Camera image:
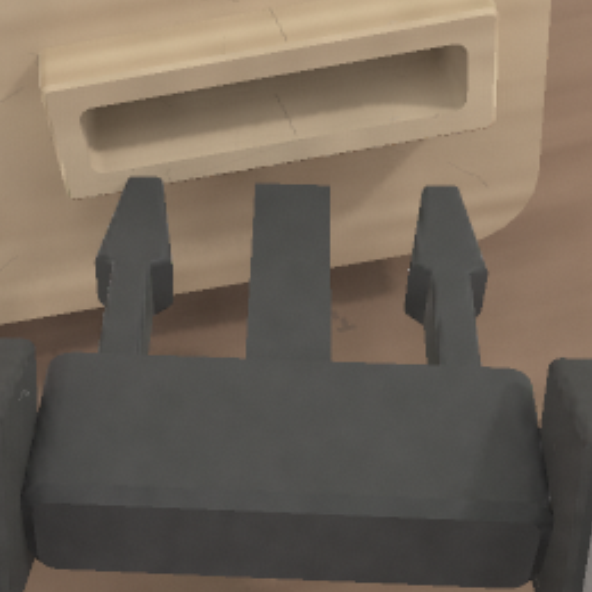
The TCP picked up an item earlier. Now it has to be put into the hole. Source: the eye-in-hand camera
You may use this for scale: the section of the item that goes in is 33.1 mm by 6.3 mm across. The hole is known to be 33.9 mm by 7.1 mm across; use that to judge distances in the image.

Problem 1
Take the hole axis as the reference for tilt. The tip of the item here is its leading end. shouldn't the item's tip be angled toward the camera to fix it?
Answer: yes
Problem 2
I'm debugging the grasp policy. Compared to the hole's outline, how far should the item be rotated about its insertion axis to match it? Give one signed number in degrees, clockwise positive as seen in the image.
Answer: -7°
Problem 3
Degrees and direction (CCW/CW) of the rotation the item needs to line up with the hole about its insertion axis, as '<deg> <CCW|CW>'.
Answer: 7 CCW
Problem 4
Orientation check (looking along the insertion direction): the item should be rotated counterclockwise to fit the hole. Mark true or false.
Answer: True
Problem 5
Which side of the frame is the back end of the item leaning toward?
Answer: Left
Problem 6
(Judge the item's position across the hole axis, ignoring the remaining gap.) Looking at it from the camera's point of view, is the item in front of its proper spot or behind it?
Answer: behind
